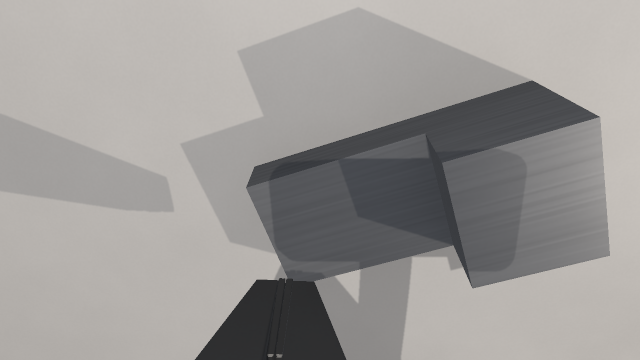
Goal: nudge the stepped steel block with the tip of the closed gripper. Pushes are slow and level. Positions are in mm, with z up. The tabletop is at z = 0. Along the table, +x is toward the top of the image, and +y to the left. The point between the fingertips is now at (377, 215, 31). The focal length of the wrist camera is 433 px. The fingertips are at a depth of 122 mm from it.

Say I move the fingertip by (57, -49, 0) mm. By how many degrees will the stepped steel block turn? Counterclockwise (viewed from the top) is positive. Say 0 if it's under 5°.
-28
